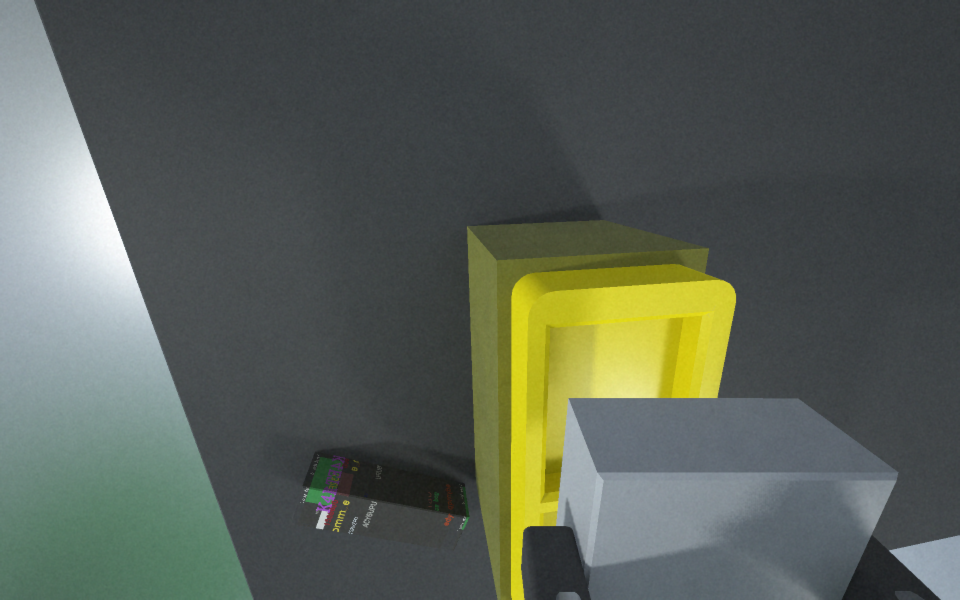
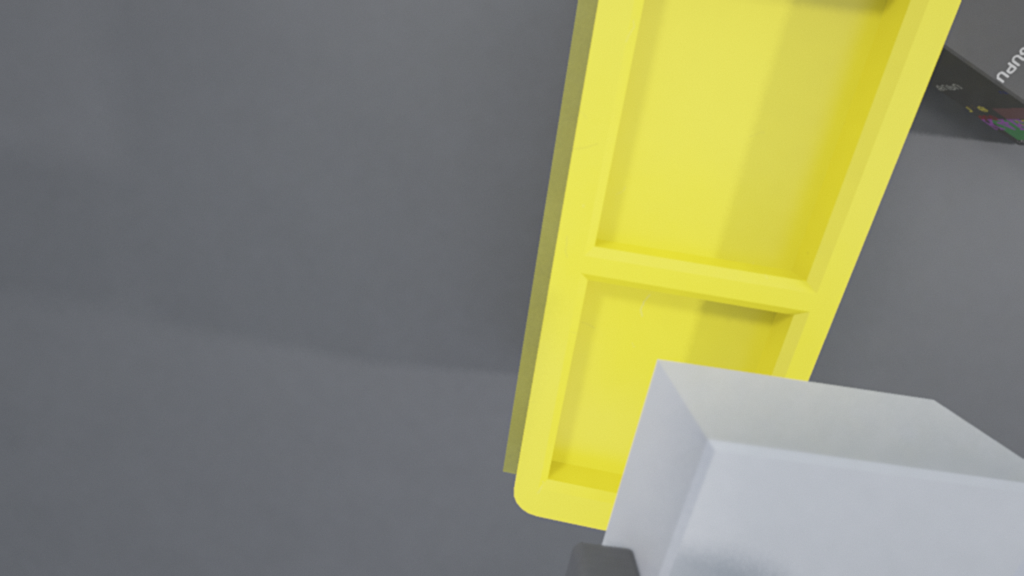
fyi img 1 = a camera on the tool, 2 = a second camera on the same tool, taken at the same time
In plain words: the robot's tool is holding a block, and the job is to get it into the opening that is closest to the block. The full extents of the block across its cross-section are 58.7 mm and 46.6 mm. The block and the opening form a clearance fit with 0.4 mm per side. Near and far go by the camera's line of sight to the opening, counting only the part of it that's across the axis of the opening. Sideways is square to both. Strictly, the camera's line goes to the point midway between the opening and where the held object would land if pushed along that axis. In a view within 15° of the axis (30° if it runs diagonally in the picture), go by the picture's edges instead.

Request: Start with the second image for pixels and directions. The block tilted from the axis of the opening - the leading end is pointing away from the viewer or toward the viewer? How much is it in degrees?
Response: 3 deg toward
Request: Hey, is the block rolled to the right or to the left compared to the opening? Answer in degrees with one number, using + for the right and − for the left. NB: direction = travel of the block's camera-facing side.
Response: 2
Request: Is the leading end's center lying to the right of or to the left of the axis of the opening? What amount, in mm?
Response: 8.0 mm right
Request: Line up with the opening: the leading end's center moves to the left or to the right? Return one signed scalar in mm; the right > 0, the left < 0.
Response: -8.0
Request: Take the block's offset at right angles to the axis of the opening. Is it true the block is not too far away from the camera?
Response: No
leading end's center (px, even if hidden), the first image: (658, 506)
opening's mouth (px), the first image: (622, 412)
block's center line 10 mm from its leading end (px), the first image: (679, 546)
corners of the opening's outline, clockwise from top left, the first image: (552, 330), (707, 317), (679, 479), (546, 497)
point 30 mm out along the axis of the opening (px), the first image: (683, 485)
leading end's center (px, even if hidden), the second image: (737, 517)
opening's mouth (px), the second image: (659, 409)
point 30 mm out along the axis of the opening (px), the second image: (684, 498)
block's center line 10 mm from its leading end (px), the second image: (765, 565)
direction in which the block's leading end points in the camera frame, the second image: [-0.01, -0.33, 0.94]
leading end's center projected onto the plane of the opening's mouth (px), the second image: (695, 412)
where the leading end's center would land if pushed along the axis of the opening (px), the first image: (596, 418)
